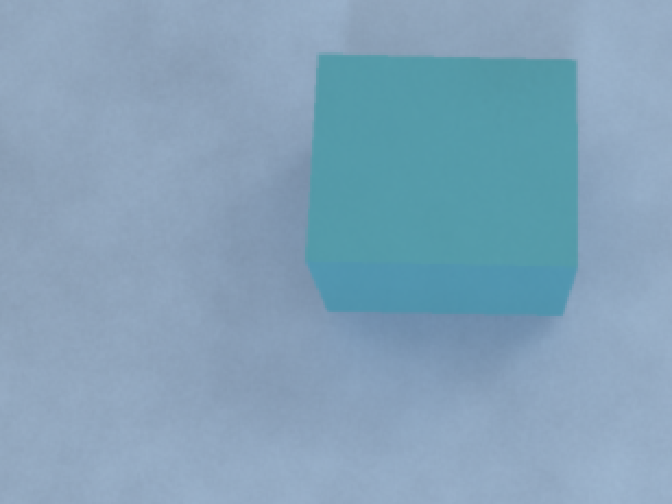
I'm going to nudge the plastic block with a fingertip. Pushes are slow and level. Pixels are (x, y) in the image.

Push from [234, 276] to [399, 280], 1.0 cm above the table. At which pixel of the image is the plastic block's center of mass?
[446, 191]

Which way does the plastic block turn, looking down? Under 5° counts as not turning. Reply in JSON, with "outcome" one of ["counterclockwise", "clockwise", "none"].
{"outcome": "counterclockwise"}
